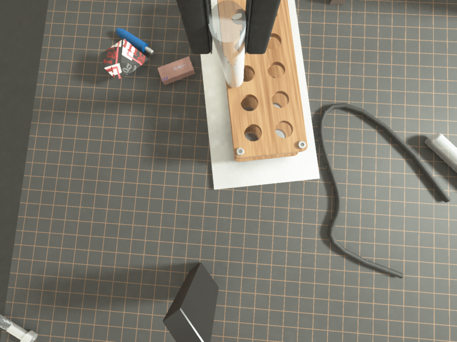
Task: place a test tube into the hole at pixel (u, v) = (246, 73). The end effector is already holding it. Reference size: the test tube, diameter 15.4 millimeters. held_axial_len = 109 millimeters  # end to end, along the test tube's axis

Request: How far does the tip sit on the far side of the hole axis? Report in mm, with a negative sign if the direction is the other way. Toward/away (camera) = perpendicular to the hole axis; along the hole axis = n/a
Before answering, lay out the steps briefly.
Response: Tip at (234,78), hole at (246,73)
Gap along the axis ≈ 4.2 mm
Pushed straight in, it lands at (234,81)
Its miss has a component of 8.2 px nearer to the camera
Scale that way ≈ 1.04 px/mm
Offset = 8.2 / 1.04 = 7.9 mm
Answer: -7.9
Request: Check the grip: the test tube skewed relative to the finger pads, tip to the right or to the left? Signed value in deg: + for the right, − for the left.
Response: 3
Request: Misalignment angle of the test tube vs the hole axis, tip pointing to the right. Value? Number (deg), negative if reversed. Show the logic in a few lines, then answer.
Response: Tip at (234,78)
50 mm back along its center line: (232,63)
If it were straight, that would be at (235,41)
The difference has a component of 1.2 px to the left
At about 1.48 px/mm, that's 1.2 / 1.48 = 0.8 mm
Its rear end leans asin(0.8 / 50) = 1° that way, so its tip points to the right
Answer: 1
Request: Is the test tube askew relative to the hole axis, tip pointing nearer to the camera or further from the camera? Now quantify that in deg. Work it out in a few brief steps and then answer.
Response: If it were straight, the test tube would be seen about 28° from end-on
It's seen about 12° from end-on
Its rear end leans 28 - 12 = 16° nearer to the camera, so its tip points further from the camera
Answer: Further, 16°
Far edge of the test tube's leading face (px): (235,70)
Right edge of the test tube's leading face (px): (242,79)
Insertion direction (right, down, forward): [0.03, 0.08, 1.00]
